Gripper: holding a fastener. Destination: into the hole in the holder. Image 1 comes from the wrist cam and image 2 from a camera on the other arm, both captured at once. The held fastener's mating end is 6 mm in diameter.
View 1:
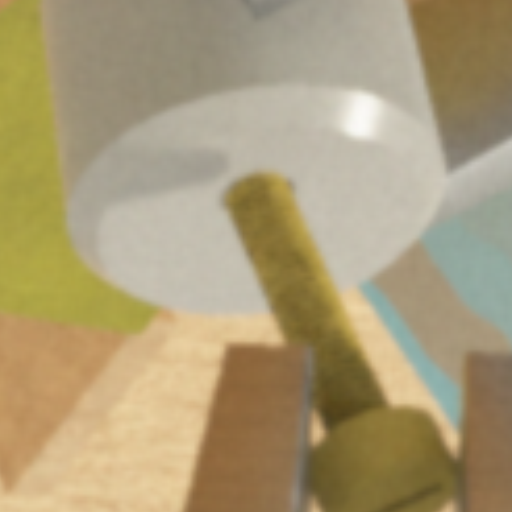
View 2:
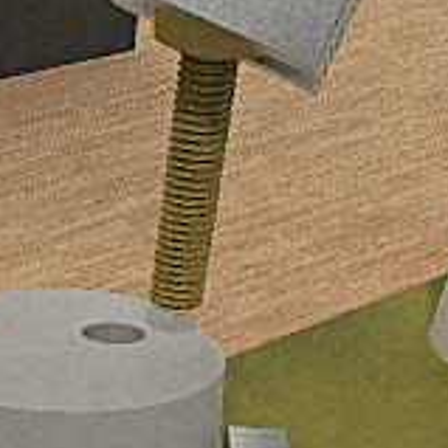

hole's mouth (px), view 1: [257, 196]
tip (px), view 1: [255, 192]
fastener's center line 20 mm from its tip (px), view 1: [334, 369]
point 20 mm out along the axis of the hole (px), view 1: [292, 384]
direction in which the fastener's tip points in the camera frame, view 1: [-0.36, -0.79, 0.49]
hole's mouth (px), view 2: [113, 333]
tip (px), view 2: [175, 301]
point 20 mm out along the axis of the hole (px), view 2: [121, 149]
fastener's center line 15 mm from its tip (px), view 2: [193, 171]
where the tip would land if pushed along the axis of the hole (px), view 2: [173, 337]
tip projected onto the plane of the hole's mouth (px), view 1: [248, 154]
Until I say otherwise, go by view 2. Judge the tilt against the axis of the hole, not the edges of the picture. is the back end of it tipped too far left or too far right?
right
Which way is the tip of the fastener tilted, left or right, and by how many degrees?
Left, 3 degrees
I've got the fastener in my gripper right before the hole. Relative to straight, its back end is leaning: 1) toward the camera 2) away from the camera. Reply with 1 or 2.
1
